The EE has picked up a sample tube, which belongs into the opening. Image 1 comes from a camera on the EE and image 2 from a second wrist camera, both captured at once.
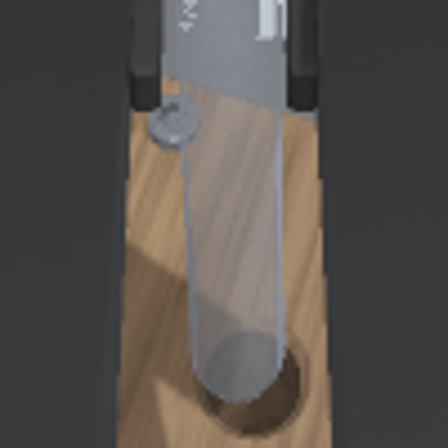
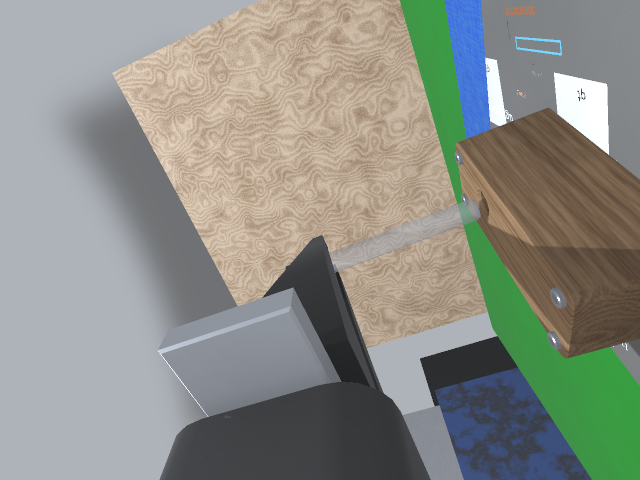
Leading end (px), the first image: [237, 356]
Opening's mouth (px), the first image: [252, 374]
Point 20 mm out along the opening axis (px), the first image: [253, 233]
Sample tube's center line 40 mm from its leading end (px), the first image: [229, 57]
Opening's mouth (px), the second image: [483, 202]
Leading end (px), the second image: [476, 208]
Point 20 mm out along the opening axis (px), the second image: [432, 220]
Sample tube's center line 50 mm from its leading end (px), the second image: [355, 253]
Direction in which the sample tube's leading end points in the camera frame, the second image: [0.92, -0.35, -0.17]
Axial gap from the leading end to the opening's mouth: 2.9 mm
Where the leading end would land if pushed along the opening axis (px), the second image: [484, 206]
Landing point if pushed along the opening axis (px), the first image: [237, 376]

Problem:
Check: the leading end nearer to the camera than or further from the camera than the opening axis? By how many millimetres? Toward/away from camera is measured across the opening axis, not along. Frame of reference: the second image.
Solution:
Further, 0.5 mm

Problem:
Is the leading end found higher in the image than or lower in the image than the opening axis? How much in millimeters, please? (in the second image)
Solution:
Lower, 1.3 mm

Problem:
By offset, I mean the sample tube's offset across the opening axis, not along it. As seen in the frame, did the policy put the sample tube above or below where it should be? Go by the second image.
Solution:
Below
